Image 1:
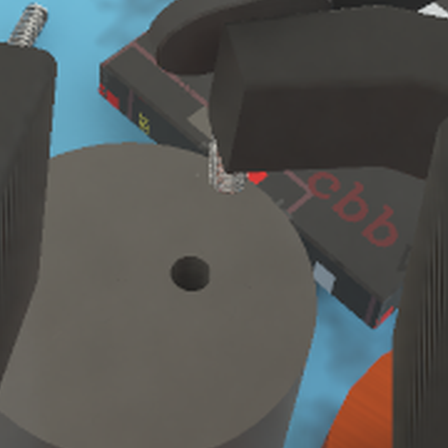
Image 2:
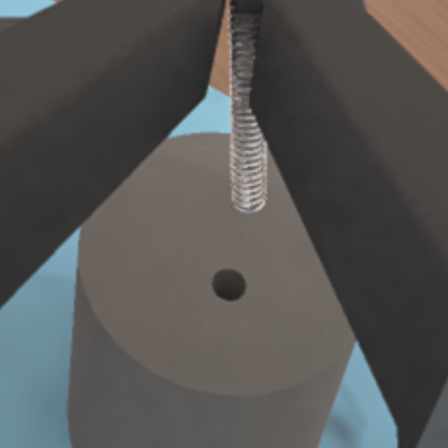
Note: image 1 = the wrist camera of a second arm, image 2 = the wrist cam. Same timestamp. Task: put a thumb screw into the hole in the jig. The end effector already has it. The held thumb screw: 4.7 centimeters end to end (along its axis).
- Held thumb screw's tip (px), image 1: (227, 177)
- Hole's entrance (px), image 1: (190, 273)
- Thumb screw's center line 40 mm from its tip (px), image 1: (241, 21)
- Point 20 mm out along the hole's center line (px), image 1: (202, 192)
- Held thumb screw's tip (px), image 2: (248, 201)
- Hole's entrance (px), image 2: (228, 284)
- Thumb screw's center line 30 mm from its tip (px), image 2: (248, 15)
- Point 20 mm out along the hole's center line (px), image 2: (247, 197)
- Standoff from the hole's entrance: 22.6 mm
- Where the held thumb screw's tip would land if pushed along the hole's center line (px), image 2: (226, 302)
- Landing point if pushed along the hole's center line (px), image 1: (212, 270)

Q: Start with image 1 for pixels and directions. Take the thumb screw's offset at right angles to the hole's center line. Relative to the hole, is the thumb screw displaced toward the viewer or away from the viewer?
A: Away from the viewer

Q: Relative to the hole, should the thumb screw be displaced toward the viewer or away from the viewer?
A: Toward the viewer

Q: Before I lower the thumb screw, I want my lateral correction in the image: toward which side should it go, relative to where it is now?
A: The left.

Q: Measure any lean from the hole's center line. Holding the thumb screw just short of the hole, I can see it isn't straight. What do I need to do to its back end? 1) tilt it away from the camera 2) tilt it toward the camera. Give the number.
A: 1

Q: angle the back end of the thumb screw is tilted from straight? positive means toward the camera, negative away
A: +11.0°

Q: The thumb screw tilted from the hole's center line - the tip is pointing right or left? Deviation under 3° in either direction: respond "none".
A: none

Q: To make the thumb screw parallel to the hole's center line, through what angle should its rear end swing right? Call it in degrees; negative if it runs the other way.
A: 1.9

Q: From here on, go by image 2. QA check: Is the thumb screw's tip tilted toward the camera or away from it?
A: The tip is tilted 5.0° toward the camera.

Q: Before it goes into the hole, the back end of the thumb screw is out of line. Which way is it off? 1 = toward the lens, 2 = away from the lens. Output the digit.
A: 2

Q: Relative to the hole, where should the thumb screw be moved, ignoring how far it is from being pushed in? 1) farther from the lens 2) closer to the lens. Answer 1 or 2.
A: 1
